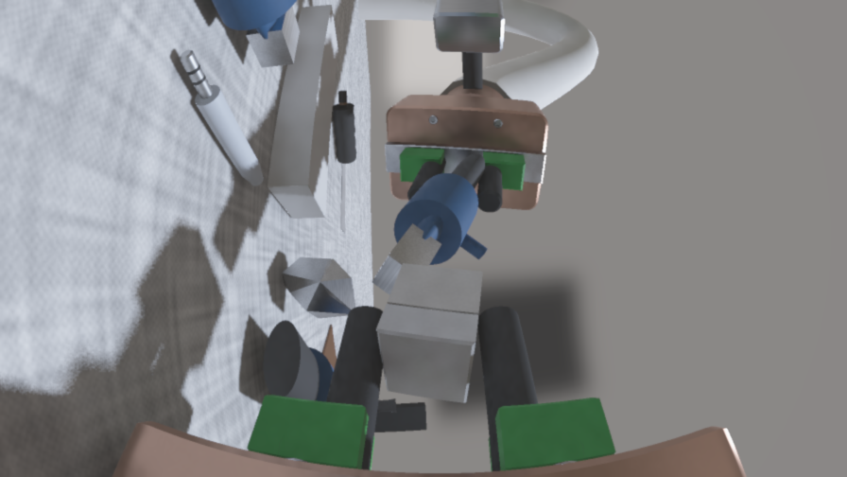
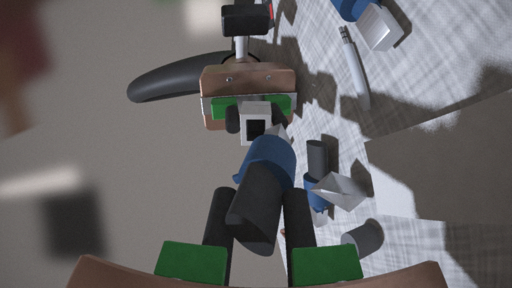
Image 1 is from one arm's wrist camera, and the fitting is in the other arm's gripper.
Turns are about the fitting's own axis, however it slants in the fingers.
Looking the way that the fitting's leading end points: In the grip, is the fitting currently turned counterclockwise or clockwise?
Counterclockwise
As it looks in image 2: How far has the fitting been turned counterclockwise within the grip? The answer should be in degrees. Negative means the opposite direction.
+30
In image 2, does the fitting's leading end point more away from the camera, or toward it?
Away
